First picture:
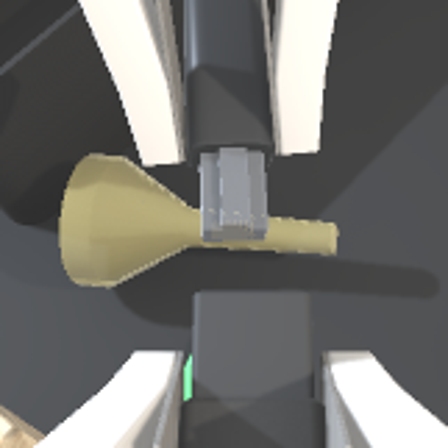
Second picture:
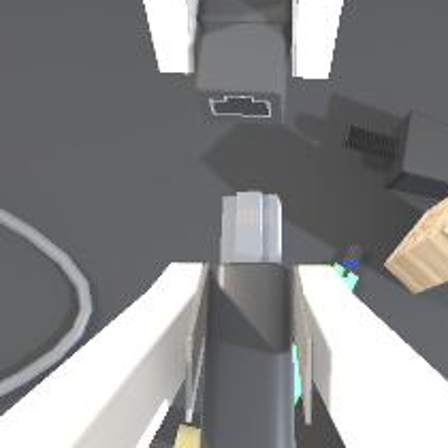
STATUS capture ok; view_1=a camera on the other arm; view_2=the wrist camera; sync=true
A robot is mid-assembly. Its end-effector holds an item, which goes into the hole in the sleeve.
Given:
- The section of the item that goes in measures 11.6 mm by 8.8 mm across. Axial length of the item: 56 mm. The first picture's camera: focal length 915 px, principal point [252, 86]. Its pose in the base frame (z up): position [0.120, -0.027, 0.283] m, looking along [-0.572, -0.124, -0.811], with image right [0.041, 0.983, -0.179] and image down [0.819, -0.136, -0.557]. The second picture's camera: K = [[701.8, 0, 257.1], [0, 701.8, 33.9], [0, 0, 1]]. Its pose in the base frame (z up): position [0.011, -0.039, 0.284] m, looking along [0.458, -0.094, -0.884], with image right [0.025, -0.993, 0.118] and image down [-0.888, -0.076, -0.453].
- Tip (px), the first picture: [235, 235]
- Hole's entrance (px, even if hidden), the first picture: [252, 309]
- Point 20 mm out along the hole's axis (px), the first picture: [252, 196]
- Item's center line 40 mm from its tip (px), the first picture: [224, 43]
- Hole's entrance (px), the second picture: [240, 108]
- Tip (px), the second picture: [252, 200]
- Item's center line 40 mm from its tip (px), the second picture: [248, 412]
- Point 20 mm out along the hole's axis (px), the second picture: [232, 200]
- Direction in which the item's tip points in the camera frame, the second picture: [0.01, -0.83, 0.56]
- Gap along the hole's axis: 17 mm
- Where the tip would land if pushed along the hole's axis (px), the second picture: [258, 126]
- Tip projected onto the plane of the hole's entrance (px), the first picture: [234, 328]

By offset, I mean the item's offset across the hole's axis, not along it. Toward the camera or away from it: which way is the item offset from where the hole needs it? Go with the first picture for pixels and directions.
Away

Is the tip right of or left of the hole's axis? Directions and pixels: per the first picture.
Left

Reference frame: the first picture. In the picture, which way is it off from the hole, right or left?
left

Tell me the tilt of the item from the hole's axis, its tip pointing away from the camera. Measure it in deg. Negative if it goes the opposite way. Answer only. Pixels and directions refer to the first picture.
4

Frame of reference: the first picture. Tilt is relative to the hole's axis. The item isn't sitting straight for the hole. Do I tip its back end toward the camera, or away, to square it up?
Away

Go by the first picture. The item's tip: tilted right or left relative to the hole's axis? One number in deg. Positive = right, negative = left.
3

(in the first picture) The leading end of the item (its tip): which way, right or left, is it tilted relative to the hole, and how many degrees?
Right, 3°

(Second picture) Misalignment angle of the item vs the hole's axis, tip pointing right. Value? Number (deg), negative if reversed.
-3

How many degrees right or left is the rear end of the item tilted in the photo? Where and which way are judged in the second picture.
3° right.
